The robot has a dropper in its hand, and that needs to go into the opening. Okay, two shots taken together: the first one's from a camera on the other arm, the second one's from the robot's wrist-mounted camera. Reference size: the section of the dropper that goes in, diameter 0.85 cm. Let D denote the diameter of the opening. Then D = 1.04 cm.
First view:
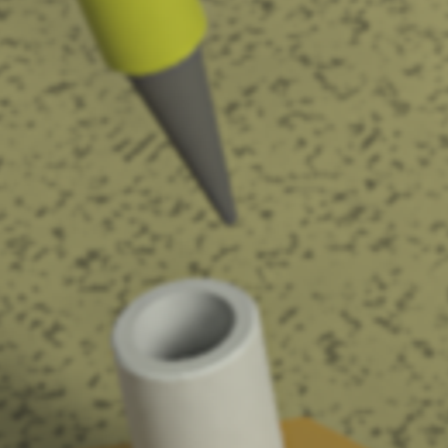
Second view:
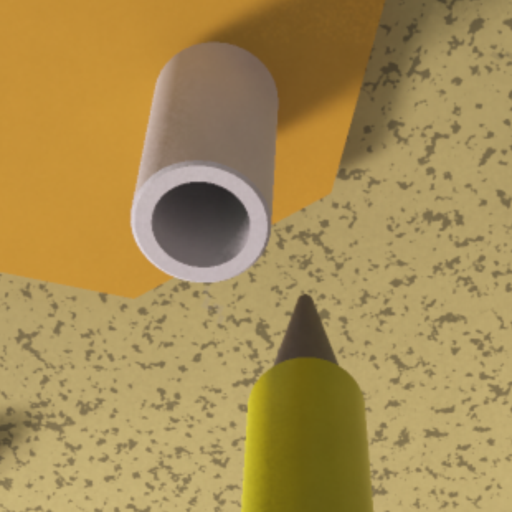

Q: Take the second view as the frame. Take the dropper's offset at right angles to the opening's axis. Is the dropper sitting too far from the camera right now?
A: Yes
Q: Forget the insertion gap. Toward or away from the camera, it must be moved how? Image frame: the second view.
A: Toward the camera
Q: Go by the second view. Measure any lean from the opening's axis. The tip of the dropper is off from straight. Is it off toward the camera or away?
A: away
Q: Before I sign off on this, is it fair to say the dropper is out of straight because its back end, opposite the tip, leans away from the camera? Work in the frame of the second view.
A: No
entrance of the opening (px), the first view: (184, 325)
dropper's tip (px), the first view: (230, 219)
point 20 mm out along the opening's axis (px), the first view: (151, 164)
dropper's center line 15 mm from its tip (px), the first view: (183, 108)
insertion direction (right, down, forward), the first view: [0.10, 0.88, 0.46]
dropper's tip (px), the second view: (305, 301)
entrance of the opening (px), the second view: (200, 225)
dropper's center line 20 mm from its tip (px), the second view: (306, 388)
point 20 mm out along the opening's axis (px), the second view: (187, 336)
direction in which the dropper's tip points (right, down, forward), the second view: [0.00, -0.52, 0.85]
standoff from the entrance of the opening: 2.4 mm
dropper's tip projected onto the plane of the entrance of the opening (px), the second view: (305, 288)
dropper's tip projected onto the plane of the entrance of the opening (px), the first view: (233, 238)
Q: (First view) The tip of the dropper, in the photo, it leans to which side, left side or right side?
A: right
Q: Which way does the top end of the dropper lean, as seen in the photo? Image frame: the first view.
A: Left
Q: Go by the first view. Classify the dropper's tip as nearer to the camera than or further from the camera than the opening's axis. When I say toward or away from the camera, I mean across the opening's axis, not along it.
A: further
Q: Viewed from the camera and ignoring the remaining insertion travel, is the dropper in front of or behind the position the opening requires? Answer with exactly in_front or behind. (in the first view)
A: behind
